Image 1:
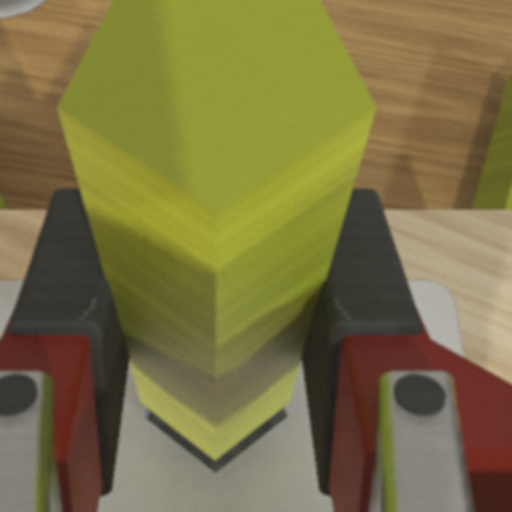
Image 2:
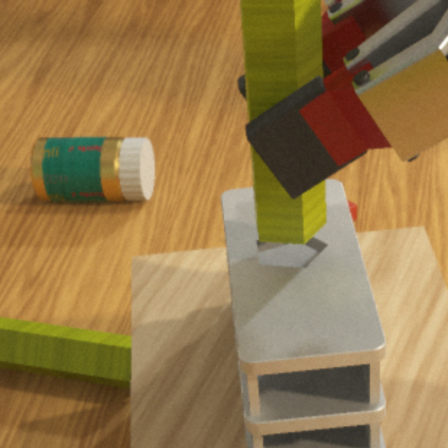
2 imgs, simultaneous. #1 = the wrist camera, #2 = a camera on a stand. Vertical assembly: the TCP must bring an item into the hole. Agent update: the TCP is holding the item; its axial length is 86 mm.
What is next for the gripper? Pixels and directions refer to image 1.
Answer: It's lined up and straight, so push it straight in.
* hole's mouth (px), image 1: (215, 392)
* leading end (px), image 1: (215, 378)
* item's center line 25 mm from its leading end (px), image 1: (215, 327)
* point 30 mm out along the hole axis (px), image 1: (215, 335)
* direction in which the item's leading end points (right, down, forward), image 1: [0.00, 0.56, 0.83]
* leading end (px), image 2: (288, 226)
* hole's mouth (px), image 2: (289, 248)
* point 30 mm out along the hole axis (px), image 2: (284, 167)
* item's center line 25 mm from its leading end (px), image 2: (284, 157)
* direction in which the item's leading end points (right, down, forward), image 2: [0.08, 0.76, 0.64]
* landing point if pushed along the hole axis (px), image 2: (289, 249)
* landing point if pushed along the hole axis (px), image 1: (215, 392)
